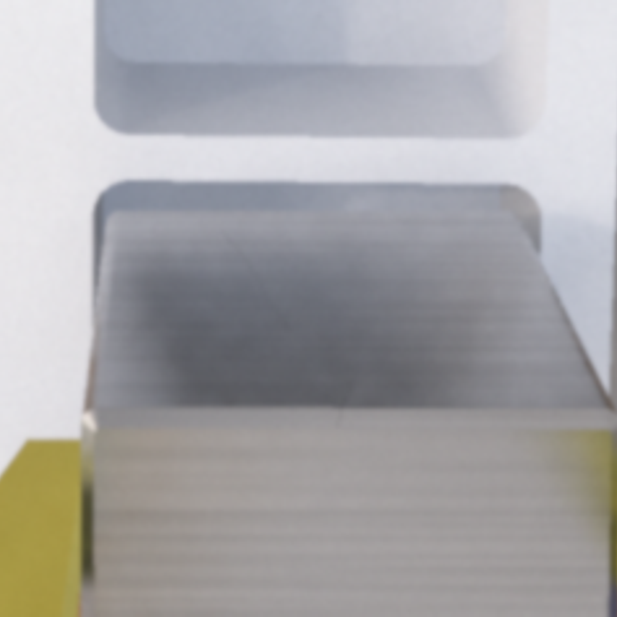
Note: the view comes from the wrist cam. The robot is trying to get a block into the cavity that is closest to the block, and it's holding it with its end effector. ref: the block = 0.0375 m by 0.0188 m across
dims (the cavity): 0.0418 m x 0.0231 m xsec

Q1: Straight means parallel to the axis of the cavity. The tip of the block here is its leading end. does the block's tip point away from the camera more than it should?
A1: yes
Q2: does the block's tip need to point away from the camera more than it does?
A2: no
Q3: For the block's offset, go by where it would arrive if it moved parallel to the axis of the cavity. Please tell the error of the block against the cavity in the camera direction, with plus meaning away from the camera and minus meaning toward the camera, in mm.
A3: -1.4 mm
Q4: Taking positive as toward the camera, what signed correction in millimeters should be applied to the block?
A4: -1.4 mm
